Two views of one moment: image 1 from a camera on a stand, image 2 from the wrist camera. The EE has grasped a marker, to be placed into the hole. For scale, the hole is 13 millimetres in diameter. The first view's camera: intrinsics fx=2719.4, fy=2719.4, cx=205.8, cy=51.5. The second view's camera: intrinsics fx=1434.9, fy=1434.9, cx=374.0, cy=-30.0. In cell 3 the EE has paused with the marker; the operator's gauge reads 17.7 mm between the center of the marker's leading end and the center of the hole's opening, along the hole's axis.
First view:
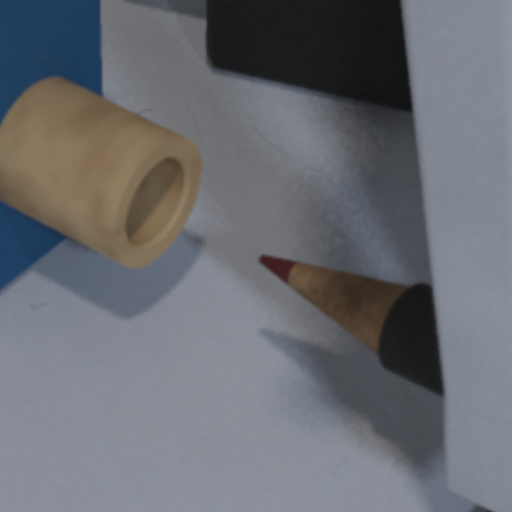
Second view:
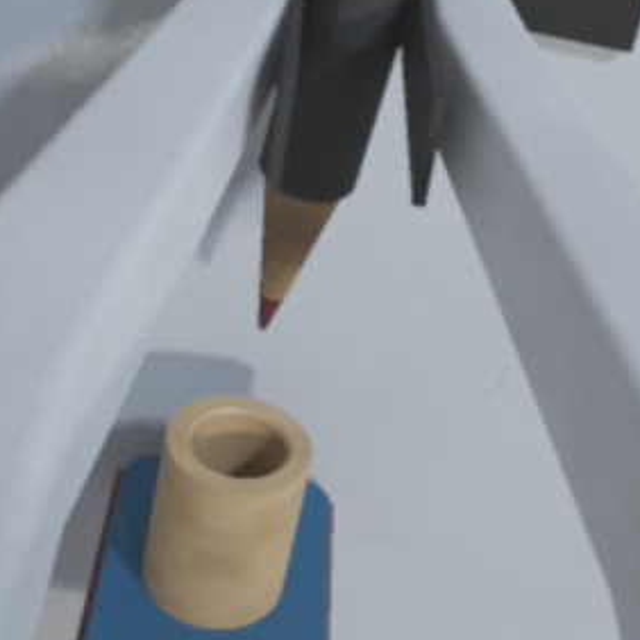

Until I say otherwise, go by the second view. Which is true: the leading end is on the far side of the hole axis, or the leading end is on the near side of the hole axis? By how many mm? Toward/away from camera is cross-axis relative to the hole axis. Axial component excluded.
Far side, 0.7 mm
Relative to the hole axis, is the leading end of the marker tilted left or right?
Left
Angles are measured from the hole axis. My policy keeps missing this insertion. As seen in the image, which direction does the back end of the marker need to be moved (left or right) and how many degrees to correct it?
Left, 4 degrees
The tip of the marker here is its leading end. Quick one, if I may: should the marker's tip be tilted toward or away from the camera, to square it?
Toward
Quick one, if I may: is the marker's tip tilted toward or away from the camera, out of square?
Away
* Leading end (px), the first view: x=261, y=258
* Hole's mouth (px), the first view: x=158, y=202
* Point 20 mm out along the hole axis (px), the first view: x=274, y=261
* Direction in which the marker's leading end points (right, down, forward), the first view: [-0.75, -0.31, 0.59]
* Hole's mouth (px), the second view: x=239, y=442
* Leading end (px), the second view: x=262, y=327
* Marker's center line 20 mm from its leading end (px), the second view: x=298, y=203
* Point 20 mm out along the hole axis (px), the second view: x=265, y=315
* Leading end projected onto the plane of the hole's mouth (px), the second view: x=239, y=438
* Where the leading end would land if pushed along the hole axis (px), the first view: x=158, y=206
